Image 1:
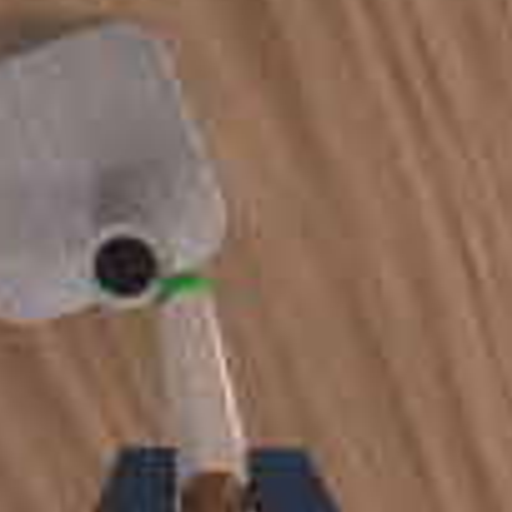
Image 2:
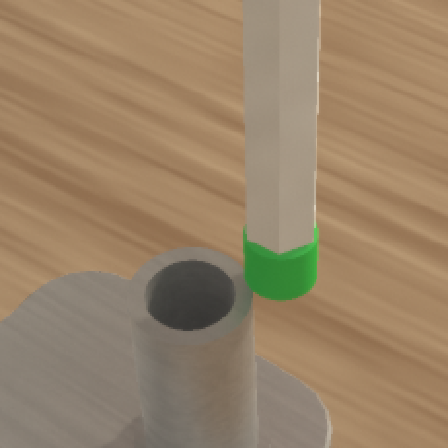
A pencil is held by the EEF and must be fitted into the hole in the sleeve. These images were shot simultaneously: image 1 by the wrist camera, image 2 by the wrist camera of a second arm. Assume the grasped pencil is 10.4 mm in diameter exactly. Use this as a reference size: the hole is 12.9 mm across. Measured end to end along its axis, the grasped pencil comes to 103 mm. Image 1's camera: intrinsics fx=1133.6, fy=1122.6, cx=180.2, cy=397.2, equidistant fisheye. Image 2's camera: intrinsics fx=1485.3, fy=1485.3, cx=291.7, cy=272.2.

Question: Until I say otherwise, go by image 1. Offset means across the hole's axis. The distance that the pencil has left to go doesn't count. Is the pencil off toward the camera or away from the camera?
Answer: away from the camera
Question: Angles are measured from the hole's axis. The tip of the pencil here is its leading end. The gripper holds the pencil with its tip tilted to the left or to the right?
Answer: The tip is tilted to the left.
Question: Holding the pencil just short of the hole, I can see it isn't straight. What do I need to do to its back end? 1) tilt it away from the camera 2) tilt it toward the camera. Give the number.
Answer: 1
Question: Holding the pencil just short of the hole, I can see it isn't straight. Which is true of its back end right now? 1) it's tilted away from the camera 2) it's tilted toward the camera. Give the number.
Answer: 2
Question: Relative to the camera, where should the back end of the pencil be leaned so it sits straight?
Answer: Away from the camera
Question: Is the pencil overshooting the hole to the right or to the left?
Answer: right
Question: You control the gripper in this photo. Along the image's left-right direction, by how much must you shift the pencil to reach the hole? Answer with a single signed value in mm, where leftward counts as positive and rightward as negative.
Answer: +12.1 mm
